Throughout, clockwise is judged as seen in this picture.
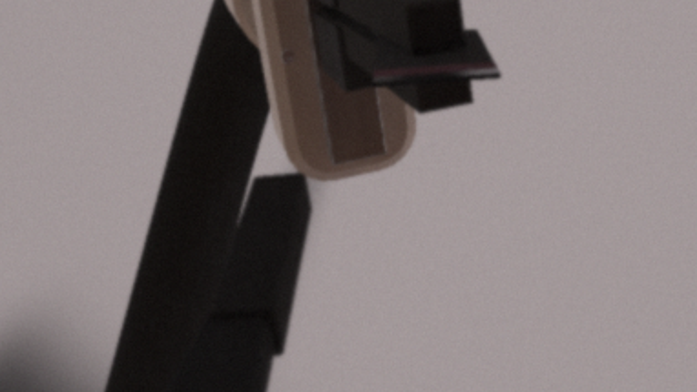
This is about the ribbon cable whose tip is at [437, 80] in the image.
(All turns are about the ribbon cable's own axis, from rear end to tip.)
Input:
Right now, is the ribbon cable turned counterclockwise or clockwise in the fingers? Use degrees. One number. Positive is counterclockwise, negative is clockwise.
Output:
-4
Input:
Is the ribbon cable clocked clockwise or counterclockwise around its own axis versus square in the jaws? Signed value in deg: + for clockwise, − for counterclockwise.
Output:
4
